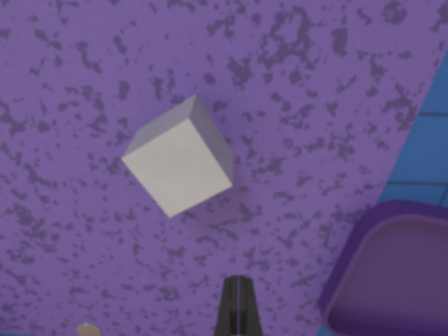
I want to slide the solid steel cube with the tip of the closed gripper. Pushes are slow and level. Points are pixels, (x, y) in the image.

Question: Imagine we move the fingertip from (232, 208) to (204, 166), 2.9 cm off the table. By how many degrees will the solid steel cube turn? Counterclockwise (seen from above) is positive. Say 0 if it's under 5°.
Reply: 13
